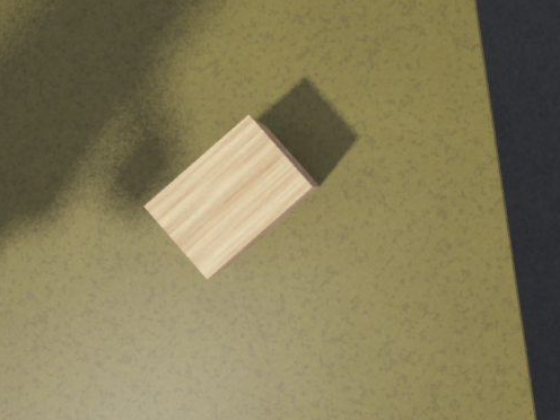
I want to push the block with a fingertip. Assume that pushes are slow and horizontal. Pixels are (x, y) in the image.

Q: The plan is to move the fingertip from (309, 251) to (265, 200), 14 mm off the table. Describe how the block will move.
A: It slides, and turns counterclockwise by about 20° (seen from above).
